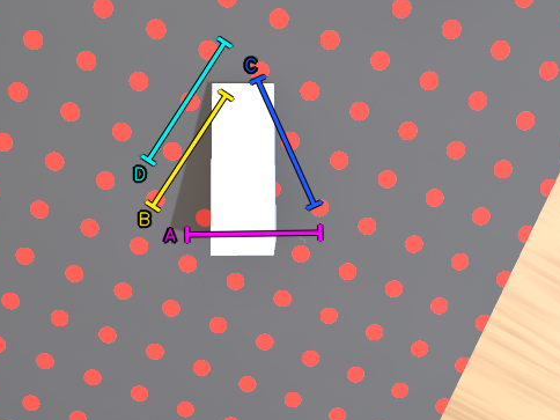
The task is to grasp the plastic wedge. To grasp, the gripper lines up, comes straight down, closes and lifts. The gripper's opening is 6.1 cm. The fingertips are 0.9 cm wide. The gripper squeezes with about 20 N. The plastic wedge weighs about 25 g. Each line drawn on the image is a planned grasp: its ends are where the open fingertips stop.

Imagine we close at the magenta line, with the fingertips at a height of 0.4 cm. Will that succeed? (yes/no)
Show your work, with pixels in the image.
Open fingertips: (187, 234) and (320, 232)
Way in: clear.
The fingers overlap it by 2.1 cm from their tips.
Width at the pads: 2.6 cm
Once gripped, the pads press on it head-on.
Weight: about 25 g
Center of mass: (244, 187), 2.4 cm horizontally from the middle of where it's gripped
The pads can hold that.
Answer: yes
